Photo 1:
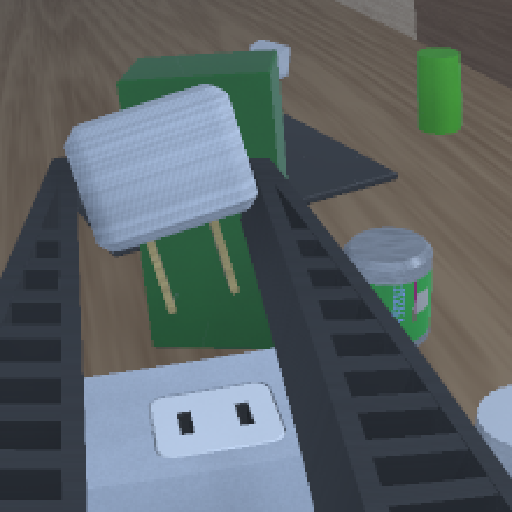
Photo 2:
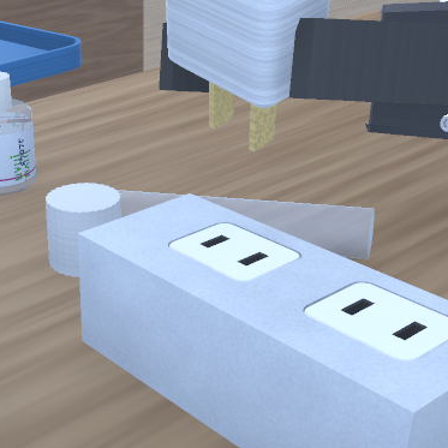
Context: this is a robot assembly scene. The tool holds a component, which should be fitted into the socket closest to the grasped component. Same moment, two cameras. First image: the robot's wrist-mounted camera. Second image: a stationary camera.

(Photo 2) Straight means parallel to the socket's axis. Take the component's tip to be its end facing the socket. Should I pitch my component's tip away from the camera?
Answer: No.

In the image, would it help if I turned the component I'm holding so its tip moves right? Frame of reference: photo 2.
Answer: No

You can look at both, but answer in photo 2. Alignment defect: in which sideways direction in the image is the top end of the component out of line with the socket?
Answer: Left
